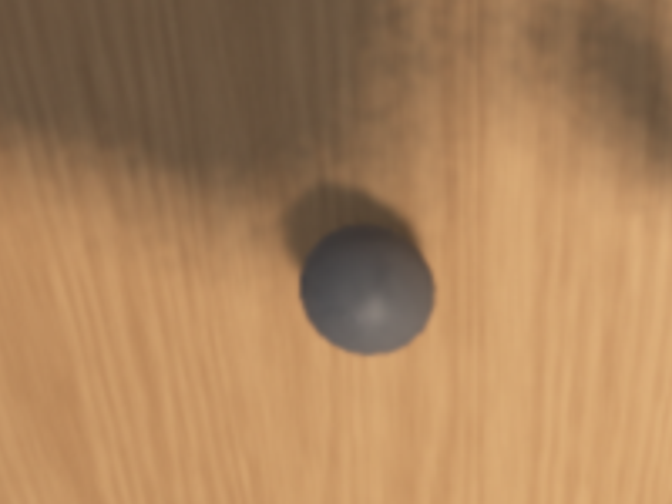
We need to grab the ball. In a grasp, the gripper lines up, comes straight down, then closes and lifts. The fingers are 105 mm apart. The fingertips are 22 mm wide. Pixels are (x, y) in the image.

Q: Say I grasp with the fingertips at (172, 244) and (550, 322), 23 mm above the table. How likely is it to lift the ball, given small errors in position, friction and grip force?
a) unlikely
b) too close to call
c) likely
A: b
